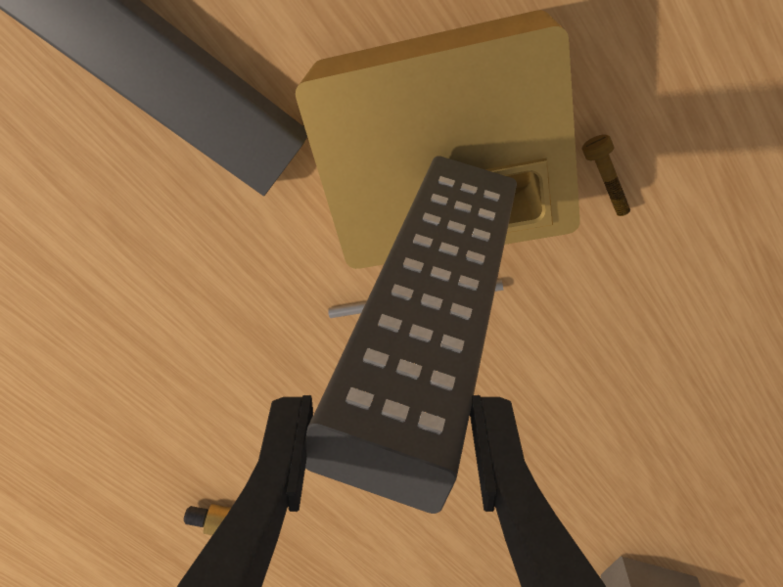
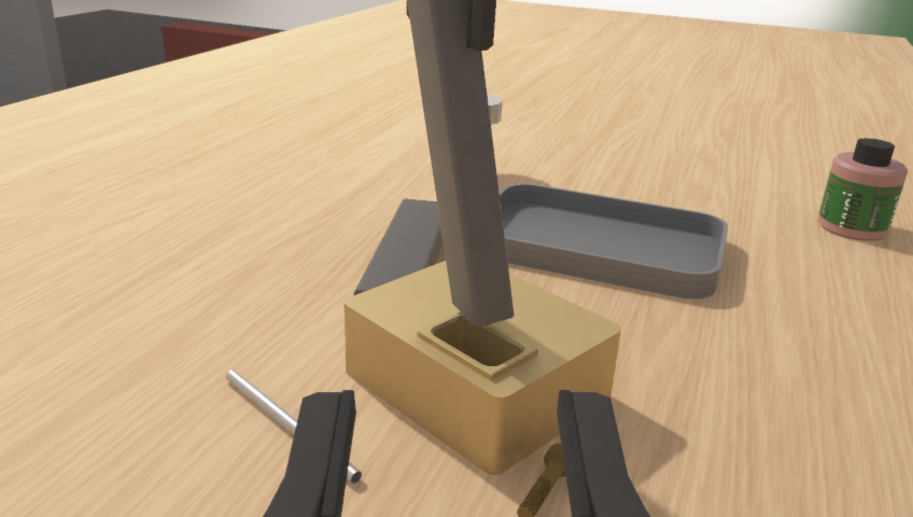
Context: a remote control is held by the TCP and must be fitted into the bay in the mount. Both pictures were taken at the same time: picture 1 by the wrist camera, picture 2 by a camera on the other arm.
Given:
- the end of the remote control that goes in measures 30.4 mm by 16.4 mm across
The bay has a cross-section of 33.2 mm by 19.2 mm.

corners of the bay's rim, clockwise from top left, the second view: (429, 330), (464, 314), (526, 348), (491, 367)
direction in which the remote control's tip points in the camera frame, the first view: [0.25, -0.60, 0.76]
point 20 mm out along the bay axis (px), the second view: (479, 293)
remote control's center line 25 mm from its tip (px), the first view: (457, 222)
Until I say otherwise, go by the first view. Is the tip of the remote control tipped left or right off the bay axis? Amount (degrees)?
12 degrees right
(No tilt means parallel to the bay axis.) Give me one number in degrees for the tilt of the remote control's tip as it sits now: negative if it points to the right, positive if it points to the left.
-12°
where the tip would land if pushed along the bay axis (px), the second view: (481, 322)
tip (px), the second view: (482, 309)
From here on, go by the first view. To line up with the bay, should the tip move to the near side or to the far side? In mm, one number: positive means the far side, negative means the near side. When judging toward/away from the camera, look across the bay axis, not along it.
11.1
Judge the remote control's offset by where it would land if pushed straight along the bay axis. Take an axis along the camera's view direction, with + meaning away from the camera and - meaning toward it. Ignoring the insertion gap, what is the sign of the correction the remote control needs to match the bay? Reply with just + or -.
+
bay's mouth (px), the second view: (477, 339)
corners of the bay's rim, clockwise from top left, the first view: (446, 188), (538, 171), (543, 219), (455, 234)
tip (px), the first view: (469, 186)
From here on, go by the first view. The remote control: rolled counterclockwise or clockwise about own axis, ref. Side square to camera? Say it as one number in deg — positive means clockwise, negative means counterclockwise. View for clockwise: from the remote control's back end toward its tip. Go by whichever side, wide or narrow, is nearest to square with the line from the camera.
0
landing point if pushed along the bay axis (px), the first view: (468, 180)
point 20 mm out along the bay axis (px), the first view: (500, 228)
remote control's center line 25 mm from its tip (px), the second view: (474, 250)
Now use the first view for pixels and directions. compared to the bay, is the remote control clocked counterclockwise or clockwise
clockwise
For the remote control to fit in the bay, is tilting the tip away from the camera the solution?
Yes
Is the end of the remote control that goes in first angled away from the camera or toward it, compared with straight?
toward
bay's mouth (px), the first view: (495, 203)
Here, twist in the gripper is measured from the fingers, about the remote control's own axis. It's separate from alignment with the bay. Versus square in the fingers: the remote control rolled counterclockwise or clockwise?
clockwise
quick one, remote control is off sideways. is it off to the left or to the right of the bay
to the left
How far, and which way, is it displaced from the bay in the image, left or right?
8.0 mm left
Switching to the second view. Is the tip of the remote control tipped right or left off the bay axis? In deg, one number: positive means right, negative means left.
11
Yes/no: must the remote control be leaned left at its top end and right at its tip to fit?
no
